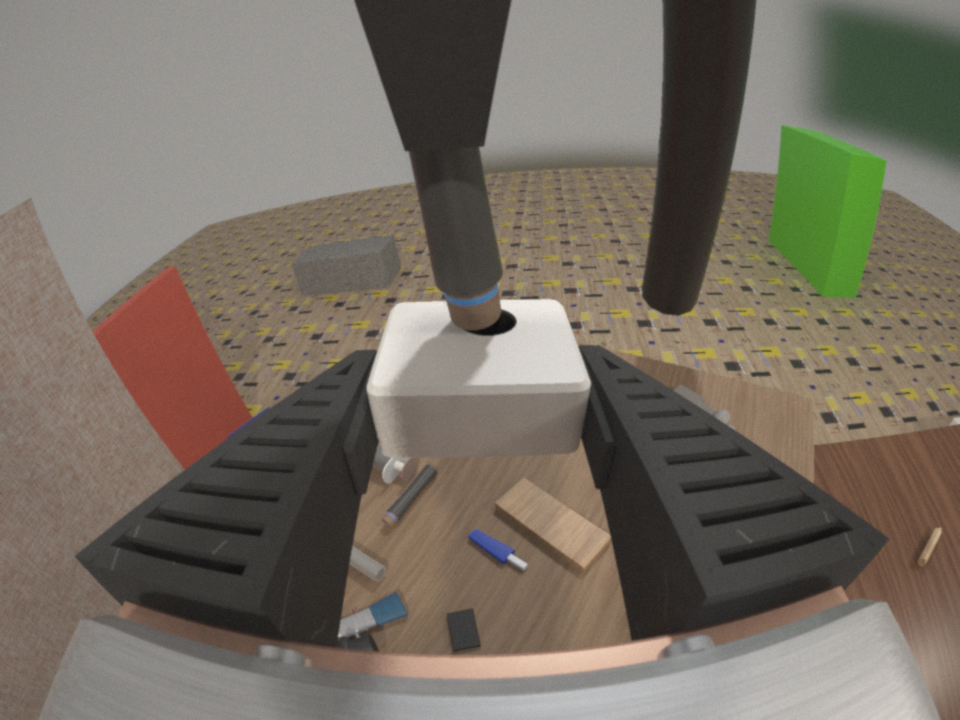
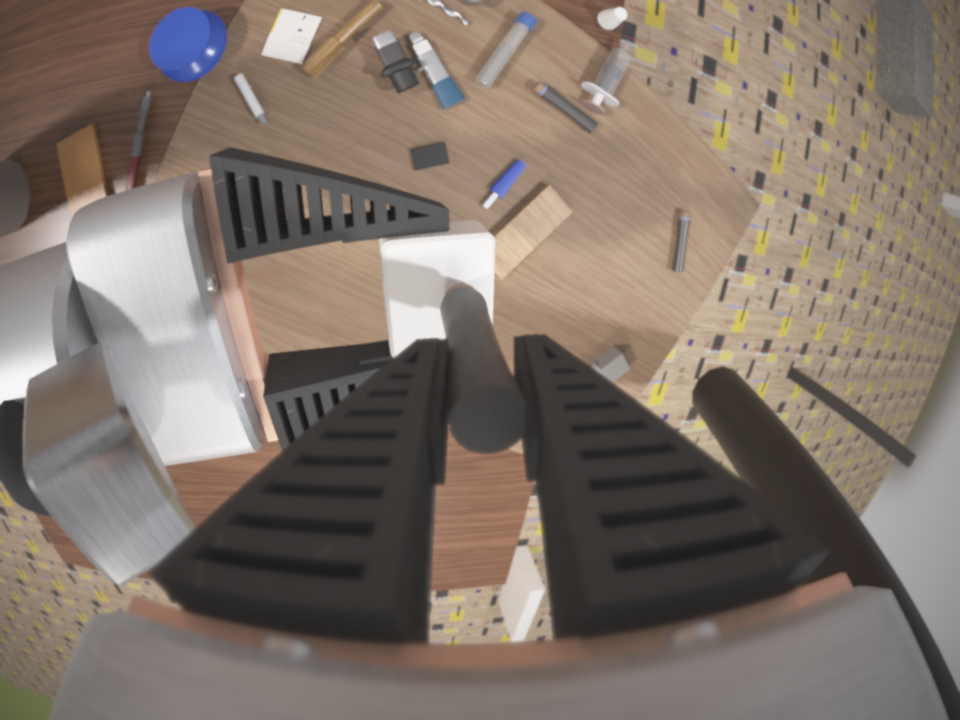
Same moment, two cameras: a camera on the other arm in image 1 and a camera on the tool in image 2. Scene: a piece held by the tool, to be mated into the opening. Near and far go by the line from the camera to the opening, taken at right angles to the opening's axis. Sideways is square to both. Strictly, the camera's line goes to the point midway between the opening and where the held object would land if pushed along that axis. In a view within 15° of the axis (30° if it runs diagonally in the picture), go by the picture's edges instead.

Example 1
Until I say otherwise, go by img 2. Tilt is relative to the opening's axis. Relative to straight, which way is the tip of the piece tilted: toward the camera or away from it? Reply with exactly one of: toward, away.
away
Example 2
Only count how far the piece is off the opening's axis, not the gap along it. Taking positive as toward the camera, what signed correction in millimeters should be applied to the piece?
-2 mm
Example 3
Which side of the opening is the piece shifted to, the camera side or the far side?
The camera side, 2 mm.
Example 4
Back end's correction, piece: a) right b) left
a
